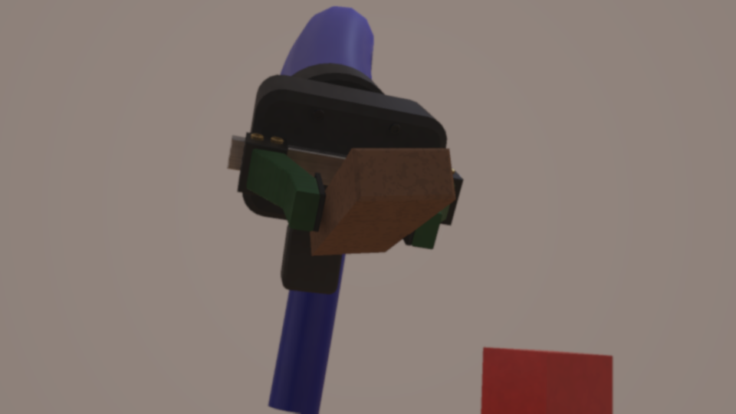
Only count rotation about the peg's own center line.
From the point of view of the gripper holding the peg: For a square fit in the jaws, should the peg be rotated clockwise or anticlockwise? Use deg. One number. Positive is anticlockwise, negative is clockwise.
11
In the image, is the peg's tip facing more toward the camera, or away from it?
toward
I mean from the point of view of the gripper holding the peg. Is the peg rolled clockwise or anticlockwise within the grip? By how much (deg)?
11° clockwise
